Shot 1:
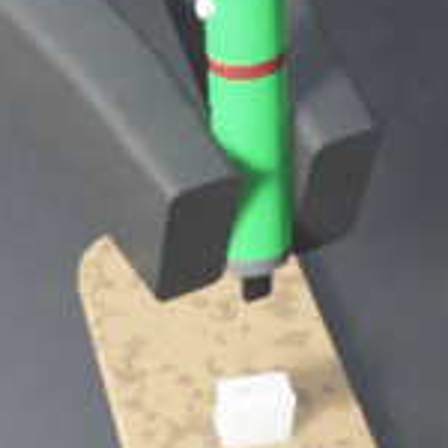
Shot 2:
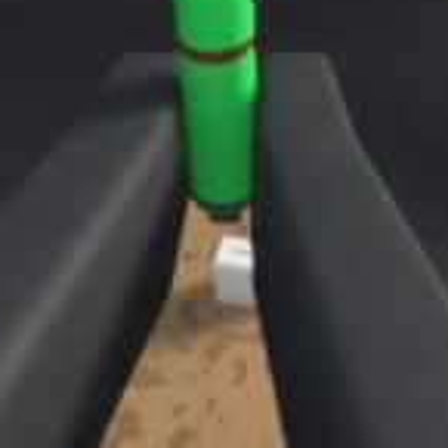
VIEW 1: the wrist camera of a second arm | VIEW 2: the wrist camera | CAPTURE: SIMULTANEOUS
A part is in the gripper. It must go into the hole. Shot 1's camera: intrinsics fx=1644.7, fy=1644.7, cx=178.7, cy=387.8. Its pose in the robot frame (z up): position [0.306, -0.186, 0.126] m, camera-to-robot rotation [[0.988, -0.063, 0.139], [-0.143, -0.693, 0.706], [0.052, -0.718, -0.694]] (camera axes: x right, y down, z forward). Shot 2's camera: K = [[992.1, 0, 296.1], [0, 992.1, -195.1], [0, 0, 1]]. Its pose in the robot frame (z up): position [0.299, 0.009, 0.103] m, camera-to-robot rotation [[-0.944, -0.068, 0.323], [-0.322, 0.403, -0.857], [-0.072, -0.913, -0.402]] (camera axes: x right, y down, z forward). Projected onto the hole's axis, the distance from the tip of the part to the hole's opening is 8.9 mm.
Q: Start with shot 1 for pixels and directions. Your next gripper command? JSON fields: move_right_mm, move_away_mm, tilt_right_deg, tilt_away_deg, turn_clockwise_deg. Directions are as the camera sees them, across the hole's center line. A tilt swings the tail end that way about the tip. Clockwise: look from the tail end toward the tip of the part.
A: {"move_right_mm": 1.0, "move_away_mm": -3.7, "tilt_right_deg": 7, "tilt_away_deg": -3, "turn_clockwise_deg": 14}
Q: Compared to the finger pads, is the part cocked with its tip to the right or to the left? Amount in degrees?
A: 0 degrees
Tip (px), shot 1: (257, 299)
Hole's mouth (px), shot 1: (257, 388)
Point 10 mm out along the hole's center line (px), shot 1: (266, 315)
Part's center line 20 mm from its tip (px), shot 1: (250, 128)
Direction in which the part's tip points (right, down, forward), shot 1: [0.06, 0.76, 0.64]
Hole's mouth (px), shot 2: (245, 252)
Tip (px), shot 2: (225, 221)
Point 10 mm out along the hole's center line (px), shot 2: (237, 188)
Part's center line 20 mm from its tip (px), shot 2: (218, 91)
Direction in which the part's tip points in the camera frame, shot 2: [0.00, 0.86, 0.51]
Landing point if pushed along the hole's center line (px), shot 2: (233, 279)
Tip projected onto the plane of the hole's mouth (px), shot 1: (250, 362)
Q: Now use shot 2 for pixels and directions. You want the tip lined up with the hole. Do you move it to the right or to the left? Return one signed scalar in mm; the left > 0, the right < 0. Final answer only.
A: -1.7
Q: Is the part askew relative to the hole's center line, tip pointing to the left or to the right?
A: Left
